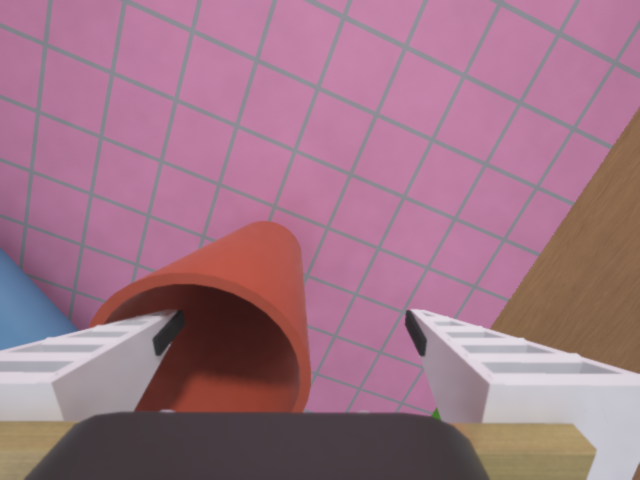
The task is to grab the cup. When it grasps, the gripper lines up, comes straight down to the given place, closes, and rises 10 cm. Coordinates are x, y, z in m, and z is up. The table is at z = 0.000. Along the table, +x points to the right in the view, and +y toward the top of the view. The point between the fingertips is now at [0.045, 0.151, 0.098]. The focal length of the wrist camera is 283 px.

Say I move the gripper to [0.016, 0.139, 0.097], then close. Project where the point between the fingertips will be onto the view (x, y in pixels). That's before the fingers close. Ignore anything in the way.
[218, 344]

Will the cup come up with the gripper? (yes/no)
yes
